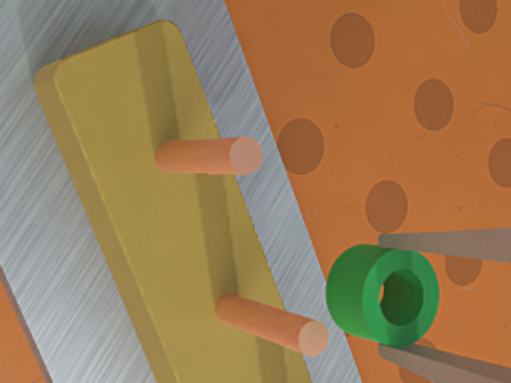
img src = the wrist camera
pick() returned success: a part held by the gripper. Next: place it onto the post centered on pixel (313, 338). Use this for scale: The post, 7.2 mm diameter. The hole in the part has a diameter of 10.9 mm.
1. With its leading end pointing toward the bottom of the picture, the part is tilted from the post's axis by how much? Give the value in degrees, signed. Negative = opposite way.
1
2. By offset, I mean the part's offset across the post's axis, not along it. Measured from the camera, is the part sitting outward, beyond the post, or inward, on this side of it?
Outward
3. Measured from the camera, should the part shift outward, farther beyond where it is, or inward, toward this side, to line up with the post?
Inward
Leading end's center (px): [362, 289]
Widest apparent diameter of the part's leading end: 92 px
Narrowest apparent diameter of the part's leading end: 73 px
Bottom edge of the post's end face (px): [309, 356]
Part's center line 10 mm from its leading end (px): [397, 296]
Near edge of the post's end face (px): [299, 334]
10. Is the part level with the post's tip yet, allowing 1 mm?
Yes
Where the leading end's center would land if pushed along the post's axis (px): [361, 289]
